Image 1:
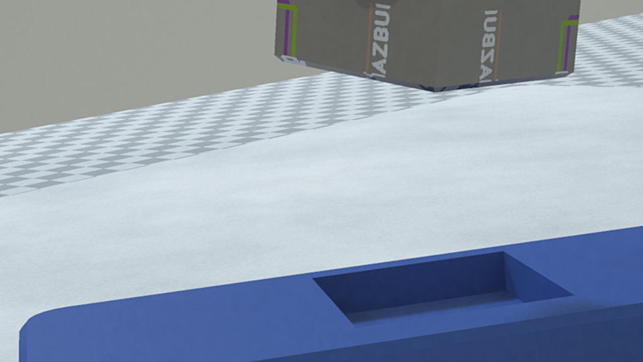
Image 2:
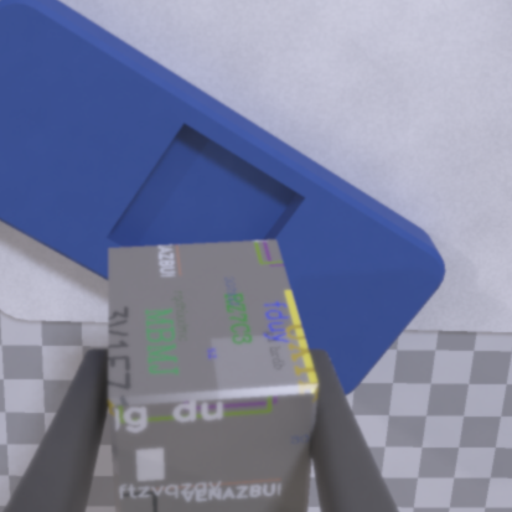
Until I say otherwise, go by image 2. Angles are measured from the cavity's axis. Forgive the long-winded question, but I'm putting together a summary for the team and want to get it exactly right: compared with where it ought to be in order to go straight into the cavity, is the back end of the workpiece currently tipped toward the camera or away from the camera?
Away
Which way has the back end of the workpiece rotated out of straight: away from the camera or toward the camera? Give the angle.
Away from the camera, 8.4°
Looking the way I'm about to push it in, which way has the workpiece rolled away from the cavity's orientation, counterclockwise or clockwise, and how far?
Counterclockwise, 33.6°.
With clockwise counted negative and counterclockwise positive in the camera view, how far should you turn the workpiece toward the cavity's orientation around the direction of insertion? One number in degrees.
-33.6°
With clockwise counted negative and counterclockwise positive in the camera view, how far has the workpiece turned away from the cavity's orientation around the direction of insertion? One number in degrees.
+33.6°
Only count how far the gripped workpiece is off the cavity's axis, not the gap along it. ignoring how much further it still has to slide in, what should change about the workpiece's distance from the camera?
make it closer
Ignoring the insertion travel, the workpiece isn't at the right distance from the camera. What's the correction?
Bring it closer to the camera.
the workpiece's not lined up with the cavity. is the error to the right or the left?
to the left
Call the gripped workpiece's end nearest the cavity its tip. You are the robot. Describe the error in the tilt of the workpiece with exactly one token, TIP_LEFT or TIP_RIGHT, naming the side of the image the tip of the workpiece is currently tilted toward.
TIP_LEFT
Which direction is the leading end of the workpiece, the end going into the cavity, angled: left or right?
left
